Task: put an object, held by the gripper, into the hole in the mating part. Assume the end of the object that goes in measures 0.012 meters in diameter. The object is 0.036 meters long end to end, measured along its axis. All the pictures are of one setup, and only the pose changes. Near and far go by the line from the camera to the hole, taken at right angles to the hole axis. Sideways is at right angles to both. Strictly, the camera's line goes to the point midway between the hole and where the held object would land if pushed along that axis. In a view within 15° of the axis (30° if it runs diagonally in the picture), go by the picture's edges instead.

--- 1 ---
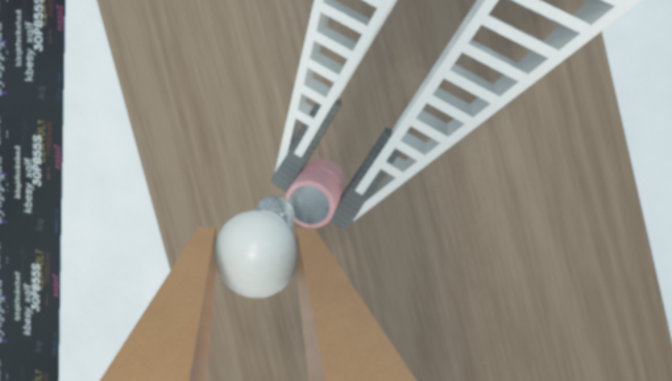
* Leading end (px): (275, 212)

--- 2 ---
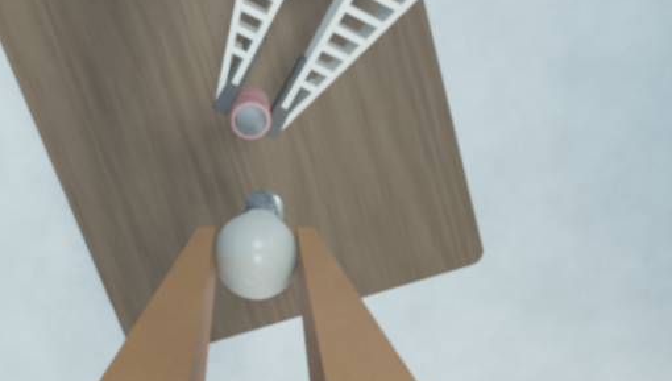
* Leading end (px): (264, 207)

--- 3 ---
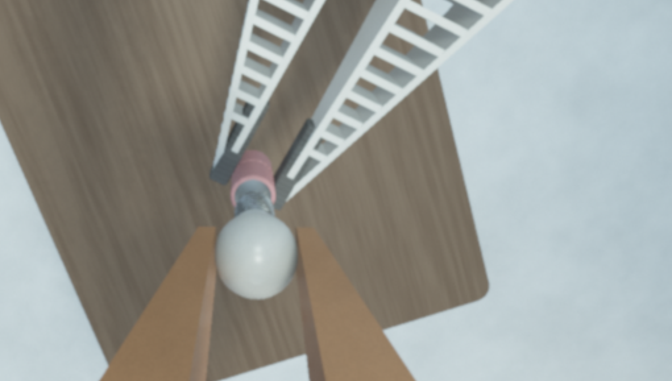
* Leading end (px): (254, 208)

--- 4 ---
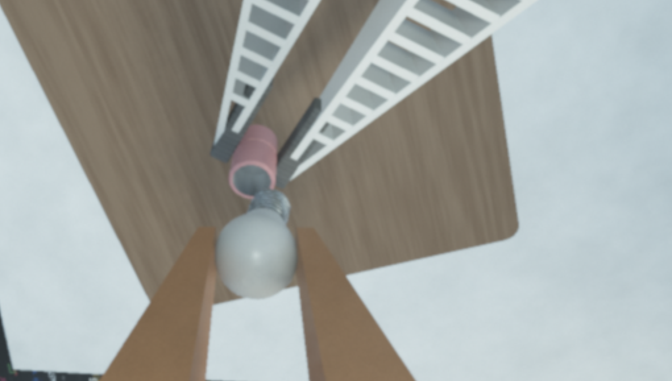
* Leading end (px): (270, 205)

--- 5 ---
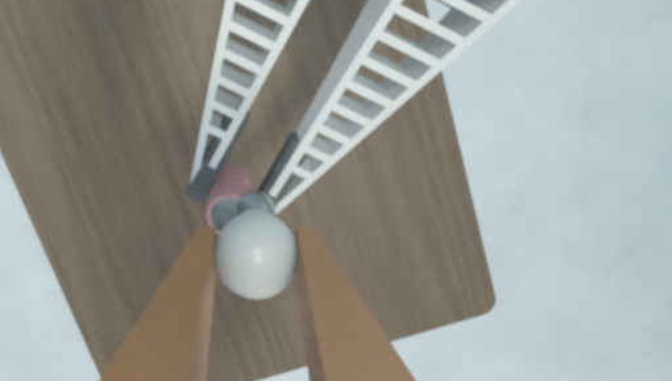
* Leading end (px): (255, 207)

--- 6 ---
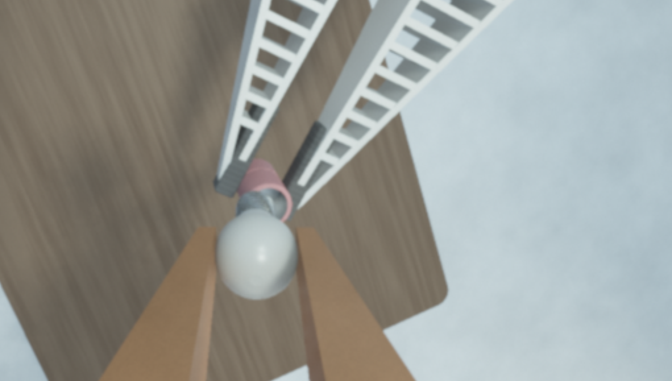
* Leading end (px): (255, 207)

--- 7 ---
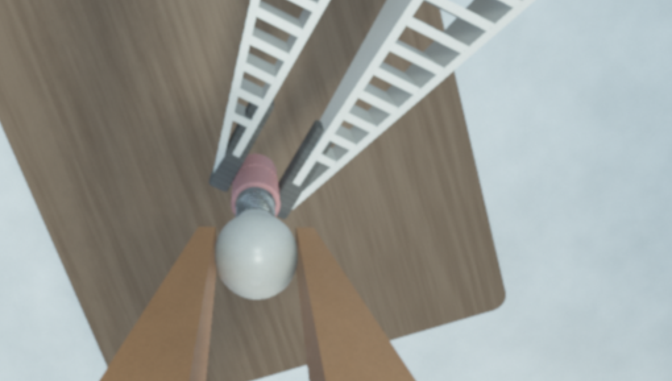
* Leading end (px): (255, 207)

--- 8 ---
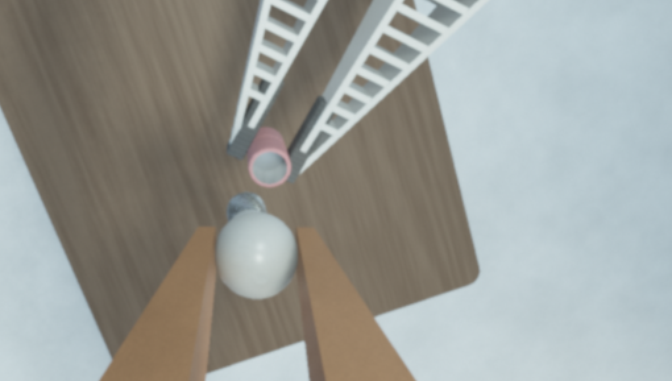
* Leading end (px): (245, 208)
